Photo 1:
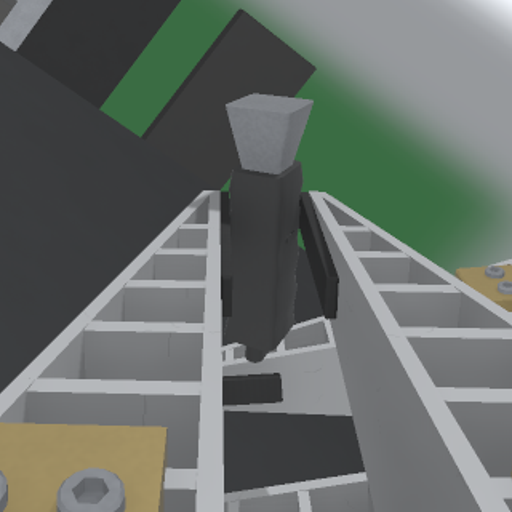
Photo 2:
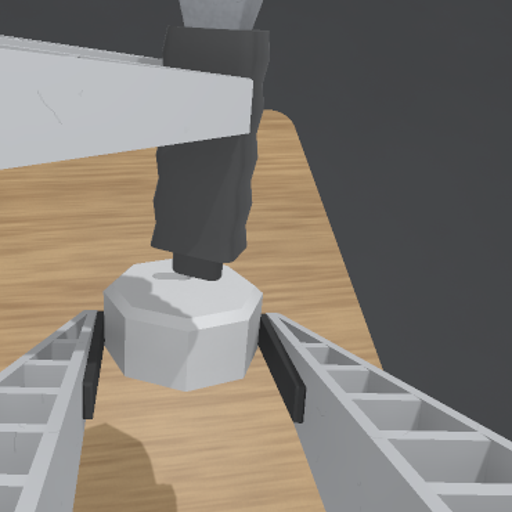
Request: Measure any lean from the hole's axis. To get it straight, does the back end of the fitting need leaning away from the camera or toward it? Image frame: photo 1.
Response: Toward the camera
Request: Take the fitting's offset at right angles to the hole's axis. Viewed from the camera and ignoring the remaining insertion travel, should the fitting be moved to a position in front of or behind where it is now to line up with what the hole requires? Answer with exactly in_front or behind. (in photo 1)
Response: in_front
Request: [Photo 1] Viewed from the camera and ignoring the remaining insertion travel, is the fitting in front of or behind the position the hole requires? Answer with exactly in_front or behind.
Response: behind
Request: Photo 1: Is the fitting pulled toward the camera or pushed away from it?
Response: pushed
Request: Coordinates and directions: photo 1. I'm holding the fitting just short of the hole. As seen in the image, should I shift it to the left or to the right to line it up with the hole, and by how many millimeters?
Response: To the left, 31.4 mm
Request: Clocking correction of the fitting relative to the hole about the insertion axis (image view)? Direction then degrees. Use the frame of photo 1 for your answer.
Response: CCW 26 deg
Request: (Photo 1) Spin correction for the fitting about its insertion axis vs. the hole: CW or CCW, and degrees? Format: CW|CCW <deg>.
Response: CCW 26
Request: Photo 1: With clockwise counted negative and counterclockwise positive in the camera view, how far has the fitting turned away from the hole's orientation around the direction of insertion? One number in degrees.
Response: -26°
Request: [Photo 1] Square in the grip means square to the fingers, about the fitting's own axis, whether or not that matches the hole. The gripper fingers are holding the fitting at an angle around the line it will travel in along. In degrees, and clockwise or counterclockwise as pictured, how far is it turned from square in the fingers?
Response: 26 degrees, clockwise
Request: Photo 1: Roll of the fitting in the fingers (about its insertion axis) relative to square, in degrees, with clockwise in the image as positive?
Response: 26°
